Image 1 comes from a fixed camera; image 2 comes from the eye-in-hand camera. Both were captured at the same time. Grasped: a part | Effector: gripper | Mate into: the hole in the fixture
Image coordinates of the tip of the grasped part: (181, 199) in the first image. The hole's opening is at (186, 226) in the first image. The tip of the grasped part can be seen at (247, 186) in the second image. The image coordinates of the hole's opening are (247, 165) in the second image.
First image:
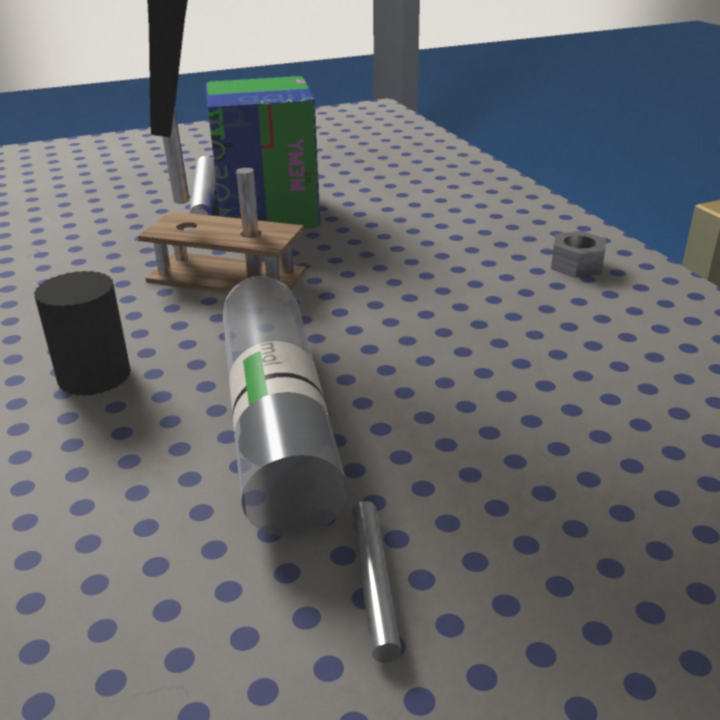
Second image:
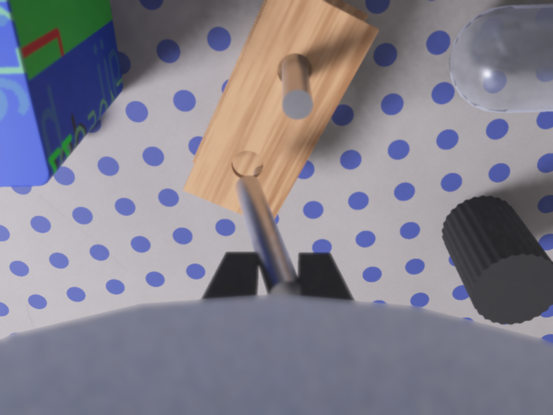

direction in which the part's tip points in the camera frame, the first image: [-0.01, 0.72, 0.70]
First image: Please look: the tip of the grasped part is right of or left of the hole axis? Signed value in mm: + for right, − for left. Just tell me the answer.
-0.5
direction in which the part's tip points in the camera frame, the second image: [-0.20, -0.48, 0.86]
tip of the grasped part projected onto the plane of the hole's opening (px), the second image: (250, 167)
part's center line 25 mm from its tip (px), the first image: (171, 138)
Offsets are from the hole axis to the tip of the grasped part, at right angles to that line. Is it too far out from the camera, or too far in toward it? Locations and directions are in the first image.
Too far in toward the camera, 0.6 mm.
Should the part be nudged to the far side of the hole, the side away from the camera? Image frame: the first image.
Yes
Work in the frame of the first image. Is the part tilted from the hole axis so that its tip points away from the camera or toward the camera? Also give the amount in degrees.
away, 12.0°
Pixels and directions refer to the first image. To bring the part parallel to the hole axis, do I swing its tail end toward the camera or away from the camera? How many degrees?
away, 12.0°
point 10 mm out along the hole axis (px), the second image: (245, 183)
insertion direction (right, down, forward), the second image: [0.01, -0.48, 0.88]
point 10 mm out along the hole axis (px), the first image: (183, 201)
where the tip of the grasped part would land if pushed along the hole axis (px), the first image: (185, 227)
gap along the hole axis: 11.0 mm
